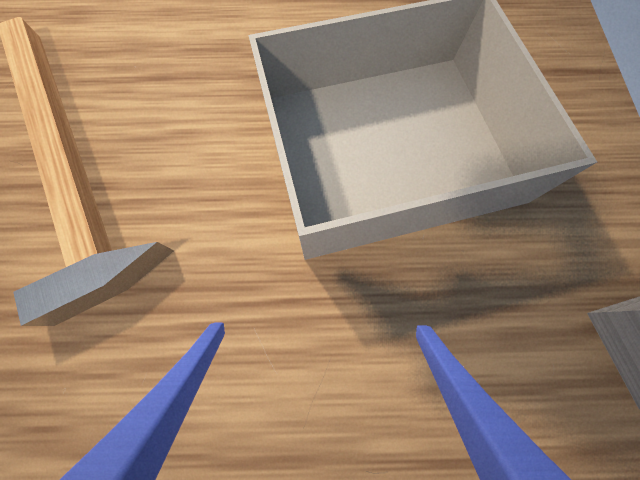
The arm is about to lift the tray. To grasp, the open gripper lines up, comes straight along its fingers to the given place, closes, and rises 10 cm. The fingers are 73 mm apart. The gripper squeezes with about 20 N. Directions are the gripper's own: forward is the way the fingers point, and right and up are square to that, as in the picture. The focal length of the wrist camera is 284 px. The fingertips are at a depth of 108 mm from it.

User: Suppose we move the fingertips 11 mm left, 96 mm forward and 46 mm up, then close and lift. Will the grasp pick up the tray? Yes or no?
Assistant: Yes
